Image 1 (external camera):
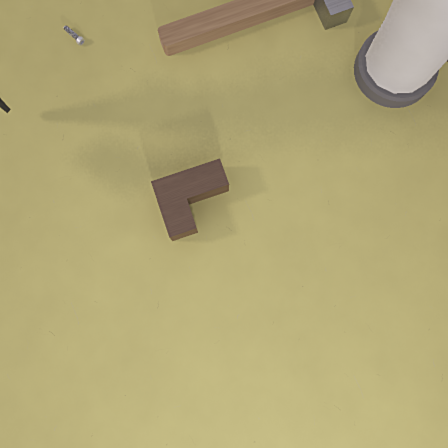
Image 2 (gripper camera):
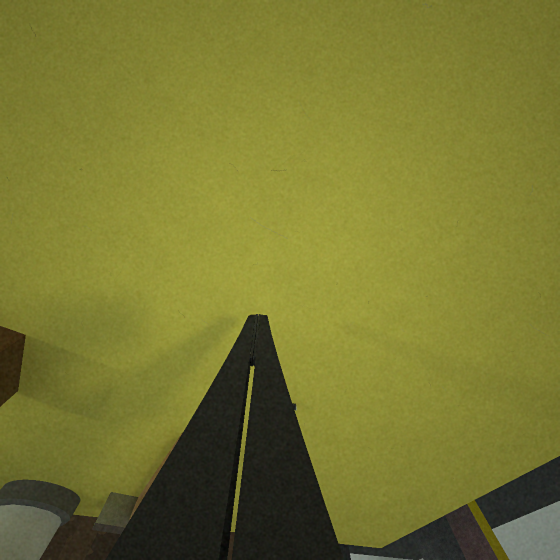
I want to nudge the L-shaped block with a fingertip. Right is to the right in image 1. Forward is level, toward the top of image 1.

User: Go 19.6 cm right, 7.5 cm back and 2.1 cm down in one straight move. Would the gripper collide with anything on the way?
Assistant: Yes.
